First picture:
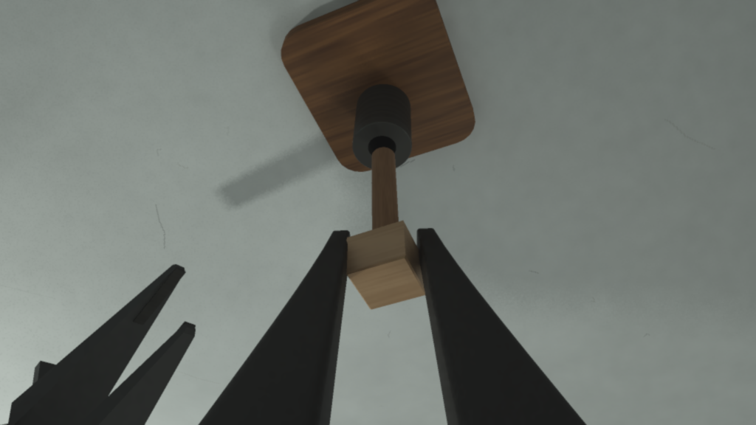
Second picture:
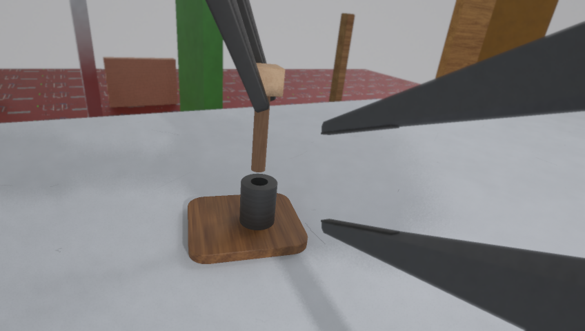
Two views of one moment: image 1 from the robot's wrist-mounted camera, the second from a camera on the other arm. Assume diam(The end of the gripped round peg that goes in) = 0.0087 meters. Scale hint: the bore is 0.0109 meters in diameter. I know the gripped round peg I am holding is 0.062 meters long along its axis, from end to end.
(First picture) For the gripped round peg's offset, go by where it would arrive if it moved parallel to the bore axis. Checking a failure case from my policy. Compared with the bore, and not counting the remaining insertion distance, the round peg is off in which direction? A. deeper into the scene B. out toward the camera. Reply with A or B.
B
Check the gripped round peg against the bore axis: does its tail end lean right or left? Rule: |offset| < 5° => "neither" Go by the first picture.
neither
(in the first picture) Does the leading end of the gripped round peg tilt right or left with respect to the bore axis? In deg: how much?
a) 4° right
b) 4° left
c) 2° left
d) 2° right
c
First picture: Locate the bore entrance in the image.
x=382, y=147
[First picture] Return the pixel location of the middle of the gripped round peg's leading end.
x=383, y=156
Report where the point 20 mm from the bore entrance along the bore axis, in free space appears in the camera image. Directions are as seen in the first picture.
x=380, y=180
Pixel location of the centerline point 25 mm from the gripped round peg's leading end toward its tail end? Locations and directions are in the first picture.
x=384, y=200
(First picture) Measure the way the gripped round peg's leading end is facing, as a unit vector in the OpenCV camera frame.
[-0.01, -0.67, 0.74]
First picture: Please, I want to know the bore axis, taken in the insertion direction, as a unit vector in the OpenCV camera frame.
[0.03, -0.67, 0.74]
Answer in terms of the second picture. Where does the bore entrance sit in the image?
x=259, y=181
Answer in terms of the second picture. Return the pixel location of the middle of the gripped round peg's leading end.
x=258, y=169
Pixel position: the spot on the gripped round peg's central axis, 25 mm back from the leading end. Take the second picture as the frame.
x=260, y=130
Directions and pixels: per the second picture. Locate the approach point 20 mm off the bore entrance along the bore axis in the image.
x=261, y=152
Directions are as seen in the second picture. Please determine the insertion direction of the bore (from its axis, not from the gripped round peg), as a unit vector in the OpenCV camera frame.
[-0.10, 0.90, 0.42]
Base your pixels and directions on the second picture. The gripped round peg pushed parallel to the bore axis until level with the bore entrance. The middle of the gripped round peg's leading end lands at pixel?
x=257, y=180
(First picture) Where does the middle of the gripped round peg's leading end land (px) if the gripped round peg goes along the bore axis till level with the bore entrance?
x=383, y=144
